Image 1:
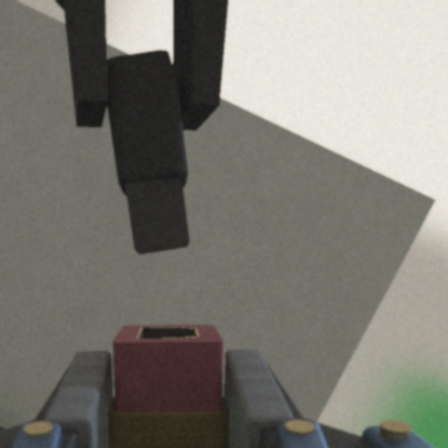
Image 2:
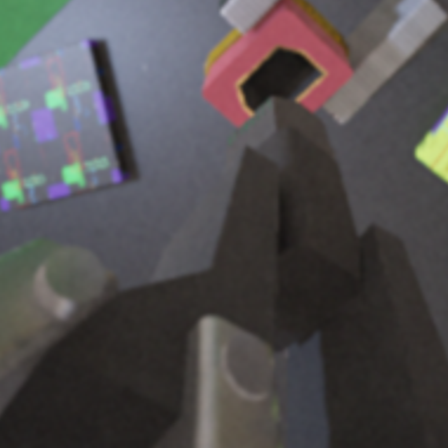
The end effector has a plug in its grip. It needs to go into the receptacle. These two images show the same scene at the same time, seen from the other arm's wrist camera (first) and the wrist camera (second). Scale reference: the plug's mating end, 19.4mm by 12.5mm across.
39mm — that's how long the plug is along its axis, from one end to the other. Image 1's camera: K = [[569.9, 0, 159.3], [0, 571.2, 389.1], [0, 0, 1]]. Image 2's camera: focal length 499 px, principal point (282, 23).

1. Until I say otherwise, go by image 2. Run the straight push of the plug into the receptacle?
Not yet. Swing the plug's back end 3° left and 7° toward the camera, pivoting on its tip. Move the plug 1.4 mm right and 3.1 mm toward the camera. Then slide it straight in.
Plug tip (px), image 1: (162, 249)
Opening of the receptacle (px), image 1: (168, 332)
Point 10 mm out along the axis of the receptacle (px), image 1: (167, 290)
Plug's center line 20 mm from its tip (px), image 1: (150, 160)
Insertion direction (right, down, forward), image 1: [0.01, 0.97, 0.23]
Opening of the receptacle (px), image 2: (277, 83)
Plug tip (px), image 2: (270, 133)
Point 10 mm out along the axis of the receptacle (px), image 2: (277, 100)
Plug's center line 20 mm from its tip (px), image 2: (277, 201)
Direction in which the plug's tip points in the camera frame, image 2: [-0.08, -0.39, 0.92]
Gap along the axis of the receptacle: 19.3 mm
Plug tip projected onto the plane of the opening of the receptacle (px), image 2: (271, 95)
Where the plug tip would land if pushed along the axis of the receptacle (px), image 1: (163, 330)

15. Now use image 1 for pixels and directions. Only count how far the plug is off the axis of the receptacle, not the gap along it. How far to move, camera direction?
3.3 mm toward the camera.
